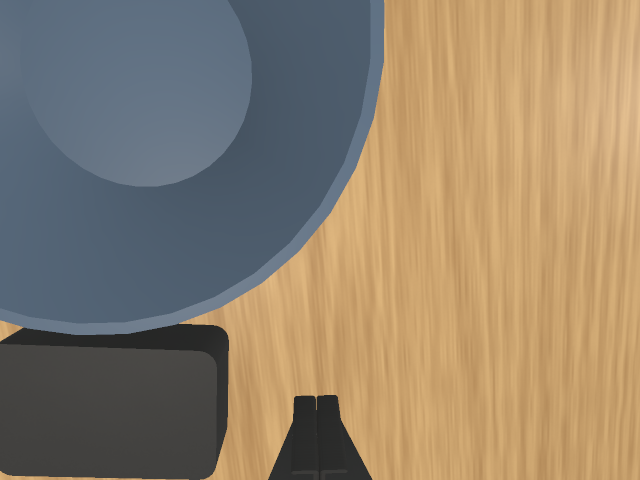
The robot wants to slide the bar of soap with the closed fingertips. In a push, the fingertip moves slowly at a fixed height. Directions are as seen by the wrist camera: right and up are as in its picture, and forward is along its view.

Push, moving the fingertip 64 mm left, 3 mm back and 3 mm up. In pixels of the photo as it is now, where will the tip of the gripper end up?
(146, 403)

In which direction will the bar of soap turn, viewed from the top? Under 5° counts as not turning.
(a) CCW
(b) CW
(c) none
c
